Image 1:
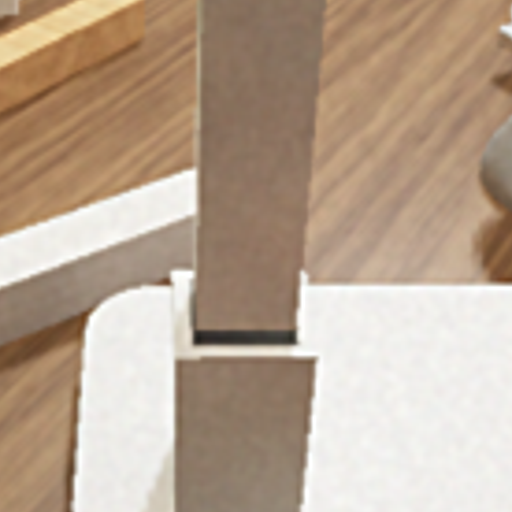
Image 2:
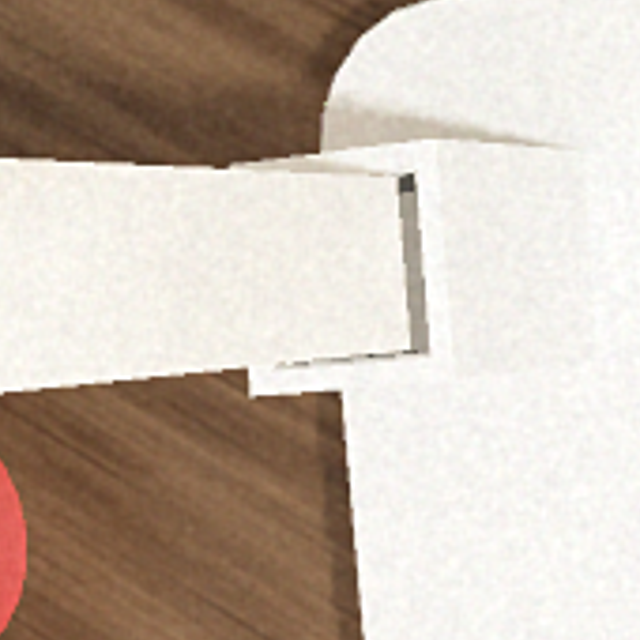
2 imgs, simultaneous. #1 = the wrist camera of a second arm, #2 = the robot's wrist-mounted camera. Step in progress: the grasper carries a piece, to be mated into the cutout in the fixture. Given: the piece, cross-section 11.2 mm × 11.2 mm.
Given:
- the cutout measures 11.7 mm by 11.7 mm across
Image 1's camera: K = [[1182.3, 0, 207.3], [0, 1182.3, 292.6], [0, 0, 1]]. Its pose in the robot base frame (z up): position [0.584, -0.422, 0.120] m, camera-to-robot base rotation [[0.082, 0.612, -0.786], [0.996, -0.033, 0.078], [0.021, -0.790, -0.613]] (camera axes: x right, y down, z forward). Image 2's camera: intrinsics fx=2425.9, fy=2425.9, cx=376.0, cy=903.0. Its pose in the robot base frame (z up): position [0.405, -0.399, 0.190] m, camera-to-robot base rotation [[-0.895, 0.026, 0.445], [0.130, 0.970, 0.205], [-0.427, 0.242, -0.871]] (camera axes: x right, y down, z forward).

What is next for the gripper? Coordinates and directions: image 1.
It's lined up and straight, so slide it straight in.
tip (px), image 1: (243, 299)
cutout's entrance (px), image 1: (242, 311)
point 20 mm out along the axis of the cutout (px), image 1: (250, 160)
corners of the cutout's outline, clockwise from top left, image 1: (190, 280), (289, 280), (298, 344), (192, 345)
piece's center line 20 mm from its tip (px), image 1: (251, 144)
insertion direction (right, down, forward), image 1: [-0.02, 0.79, 0.61]
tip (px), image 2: (328, 272)
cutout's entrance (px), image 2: (340, 271)
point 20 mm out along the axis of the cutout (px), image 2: (196, 276)
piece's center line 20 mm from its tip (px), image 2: (183, 277)
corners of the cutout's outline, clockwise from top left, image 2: (256, 191), (410, 173), (425, 352), (273, 365)
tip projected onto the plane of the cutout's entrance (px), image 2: (340, 271)
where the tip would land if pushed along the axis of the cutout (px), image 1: (243, 311)
